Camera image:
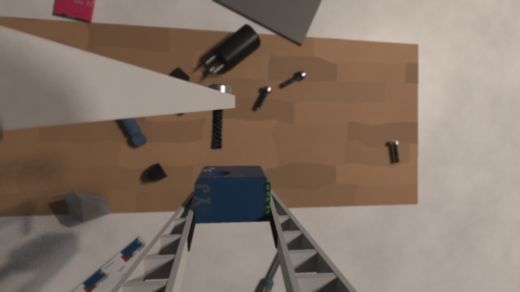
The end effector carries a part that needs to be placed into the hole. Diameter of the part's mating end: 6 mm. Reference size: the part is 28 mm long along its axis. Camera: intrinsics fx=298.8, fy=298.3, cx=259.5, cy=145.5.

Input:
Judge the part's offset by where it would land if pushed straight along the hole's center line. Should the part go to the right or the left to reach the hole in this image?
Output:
The right

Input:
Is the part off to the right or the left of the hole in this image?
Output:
The left

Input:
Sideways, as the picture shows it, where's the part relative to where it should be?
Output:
Too far left

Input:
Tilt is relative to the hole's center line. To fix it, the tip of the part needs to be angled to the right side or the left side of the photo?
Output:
It needs to be angled to the right side.
